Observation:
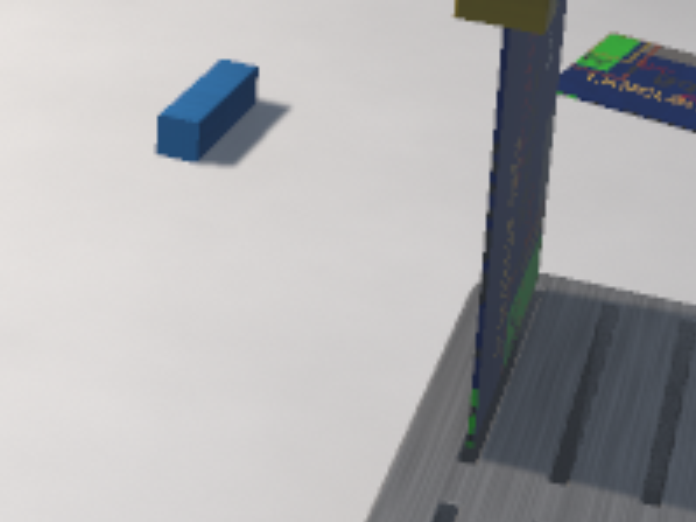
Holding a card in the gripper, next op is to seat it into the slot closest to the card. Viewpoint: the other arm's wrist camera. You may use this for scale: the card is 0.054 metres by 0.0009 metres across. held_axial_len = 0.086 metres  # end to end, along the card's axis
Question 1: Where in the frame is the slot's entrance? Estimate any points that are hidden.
(504, 366)
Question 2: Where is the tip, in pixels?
(505, 356)
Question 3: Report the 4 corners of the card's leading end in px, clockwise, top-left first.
(531, 282), (536, 283), (474, 443), (468, 442)
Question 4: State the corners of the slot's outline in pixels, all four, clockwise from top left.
(527, 284), (542, 287), (476, 464), (457, 459)
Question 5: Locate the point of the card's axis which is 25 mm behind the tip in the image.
(519, 209)
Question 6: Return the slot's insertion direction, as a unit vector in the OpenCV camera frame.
[-0.11, 0.87, 0.49]
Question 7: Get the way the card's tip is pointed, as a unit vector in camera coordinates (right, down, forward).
[-0.05, 0.88, 0.48]
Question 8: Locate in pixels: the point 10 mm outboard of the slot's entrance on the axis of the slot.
(513, 309)
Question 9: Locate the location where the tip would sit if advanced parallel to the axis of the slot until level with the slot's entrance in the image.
(504, 364)
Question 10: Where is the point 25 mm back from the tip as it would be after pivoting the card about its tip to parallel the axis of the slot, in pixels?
(529, 210)
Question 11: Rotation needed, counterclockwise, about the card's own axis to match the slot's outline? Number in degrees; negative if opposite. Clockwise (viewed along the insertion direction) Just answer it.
0
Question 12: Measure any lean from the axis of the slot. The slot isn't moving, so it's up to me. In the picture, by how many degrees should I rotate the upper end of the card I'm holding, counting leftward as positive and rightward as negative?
-3°
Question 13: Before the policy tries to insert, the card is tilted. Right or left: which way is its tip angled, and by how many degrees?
Right, 3 degrees
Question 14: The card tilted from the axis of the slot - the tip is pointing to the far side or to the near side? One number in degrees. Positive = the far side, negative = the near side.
0
